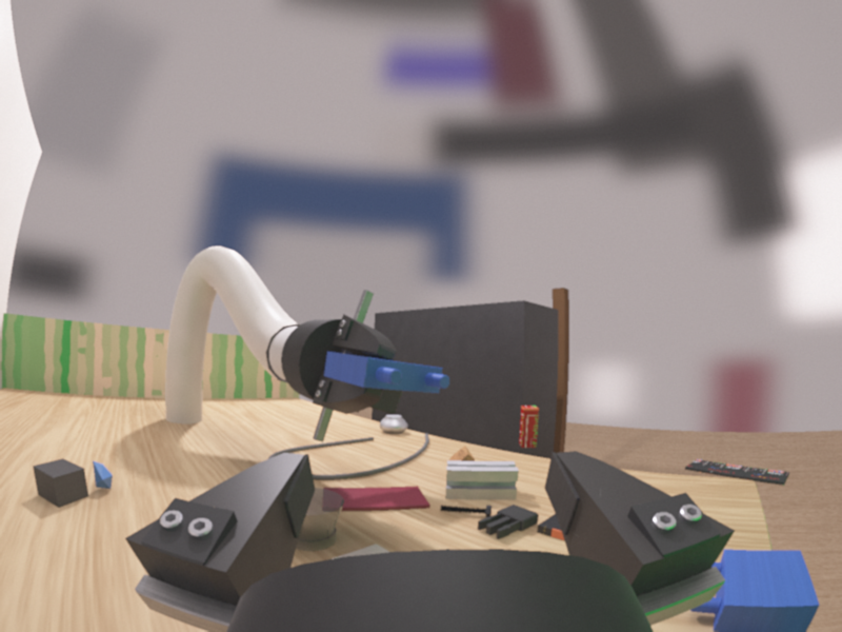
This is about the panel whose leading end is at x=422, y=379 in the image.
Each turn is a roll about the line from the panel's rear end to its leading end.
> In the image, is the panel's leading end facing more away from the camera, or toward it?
toward
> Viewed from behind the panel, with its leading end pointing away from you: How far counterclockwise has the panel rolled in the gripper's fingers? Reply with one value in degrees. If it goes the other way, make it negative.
-12.4
